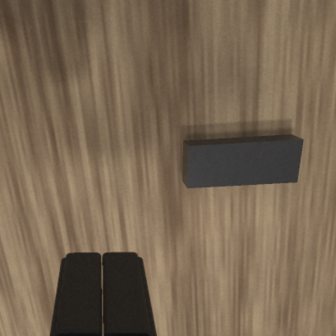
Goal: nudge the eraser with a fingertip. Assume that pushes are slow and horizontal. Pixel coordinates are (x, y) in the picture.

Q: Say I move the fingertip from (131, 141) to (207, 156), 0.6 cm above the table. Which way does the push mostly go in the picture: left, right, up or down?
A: right

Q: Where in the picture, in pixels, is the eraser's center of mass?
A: (239, 161)

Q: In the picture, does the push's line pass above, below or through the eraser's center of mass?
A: Through it

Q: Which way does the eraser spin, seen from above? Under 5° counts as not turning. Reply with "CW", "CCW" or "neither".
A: neither
